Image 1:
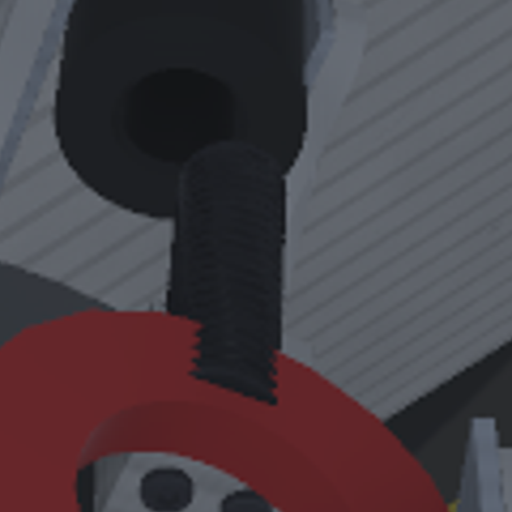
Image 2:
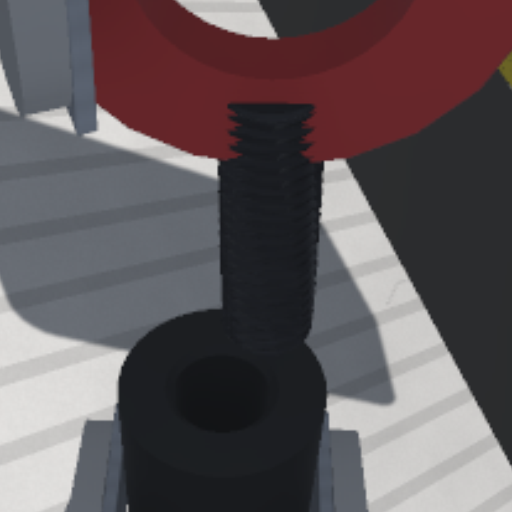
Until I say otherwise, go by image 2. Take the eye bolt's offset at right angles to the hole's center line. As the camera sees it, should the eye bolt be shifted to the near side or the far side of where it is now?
the near side

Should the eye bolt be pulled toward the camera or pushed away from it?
pulled

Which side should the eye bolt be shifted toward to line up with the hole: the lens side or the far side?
the lens side

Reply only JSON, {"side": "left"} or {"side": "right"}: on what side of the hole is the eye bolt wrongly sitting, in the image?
{"side": "right"}

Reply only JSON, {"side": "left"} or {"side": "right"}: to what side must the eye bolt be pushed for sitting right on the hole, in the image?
{"side": "left"}

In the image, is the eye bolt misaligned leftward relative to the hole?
No

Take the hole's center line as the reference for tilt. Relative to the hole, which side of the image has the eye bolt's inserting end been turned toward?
Right
